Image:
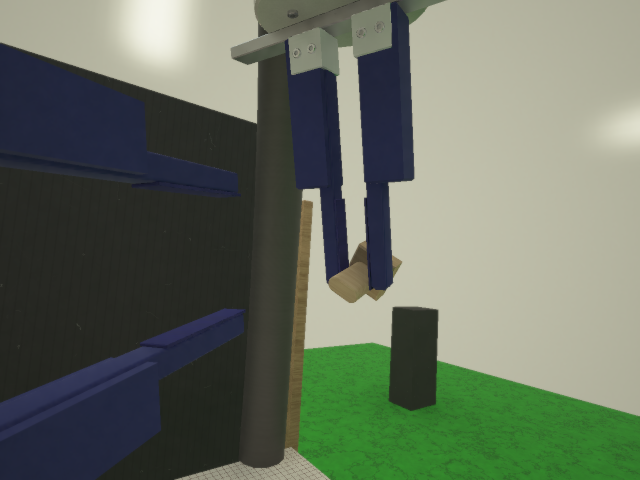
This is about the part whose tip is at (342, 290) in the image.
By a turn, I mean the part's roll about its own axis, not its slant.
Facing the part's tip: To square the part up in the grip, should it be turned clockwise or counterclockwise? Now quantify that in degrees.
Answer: Counterclockwise, 32°
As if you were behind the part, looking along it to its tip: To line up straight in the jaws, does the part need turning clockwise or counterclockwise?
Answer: Clockwise
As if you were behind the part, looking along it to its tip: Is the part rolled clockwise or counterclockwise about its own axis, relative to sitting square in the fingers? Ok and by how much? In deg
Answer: Counterclockwise, 32°
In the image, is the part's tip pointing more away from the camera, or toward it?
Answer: Toward
